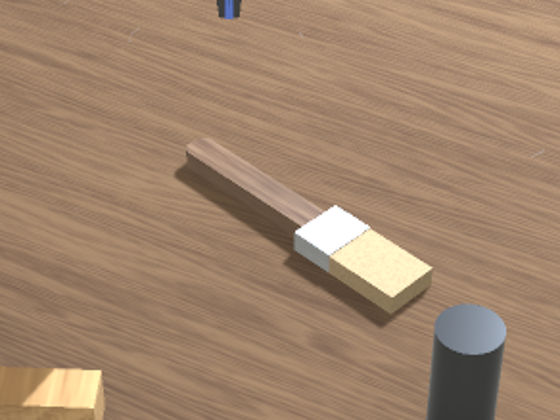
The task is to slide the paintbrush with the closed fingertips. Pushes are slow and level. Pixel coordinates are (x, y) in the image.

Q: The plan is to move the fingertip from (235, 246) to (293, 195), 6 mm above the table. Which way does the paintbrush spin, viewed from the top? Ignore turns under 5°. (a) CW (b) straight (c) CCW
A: a
